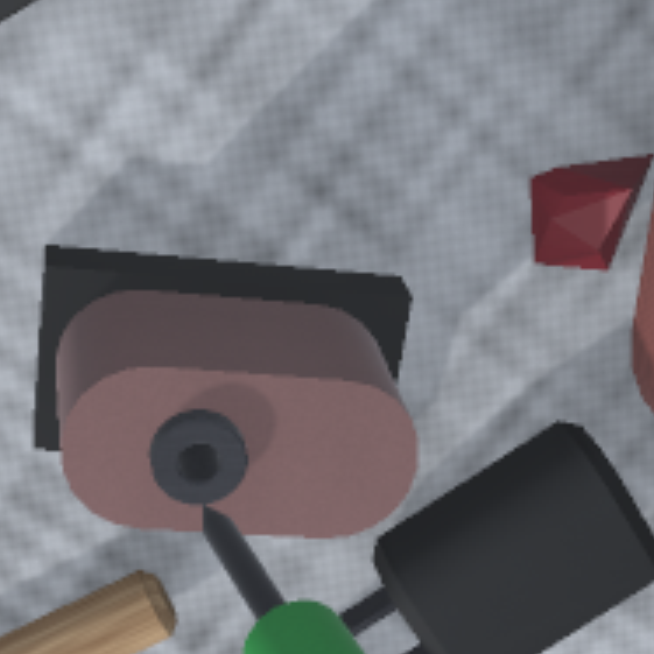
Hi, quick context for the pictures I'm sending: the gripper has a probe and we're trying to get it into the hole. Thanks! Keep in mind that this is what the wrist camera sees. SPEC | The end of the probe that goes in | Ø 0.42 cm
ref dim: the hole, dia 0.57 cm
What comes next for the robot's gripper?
Swing the probe's back end 11° left, pivoting on its tip. Move the probe 2 mm towards the camera. Then slide it straight in.
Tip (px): (204, 506)
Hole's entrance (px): (199, 463)
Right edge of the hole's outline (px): (220, 459)
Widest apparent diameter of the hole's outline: 43 px
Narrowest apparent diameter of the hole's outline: 38 px
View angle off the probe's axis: 32°
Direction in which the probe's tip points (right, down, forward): [-0.35, -0.49, 0.80]
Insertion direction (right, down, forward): [-0.17, -0.52, 0.84]
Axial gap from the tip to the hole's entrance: 7 mm
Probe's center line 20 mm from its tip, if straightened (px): (220, 585)
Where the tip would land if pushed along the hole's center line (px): (199, 480)
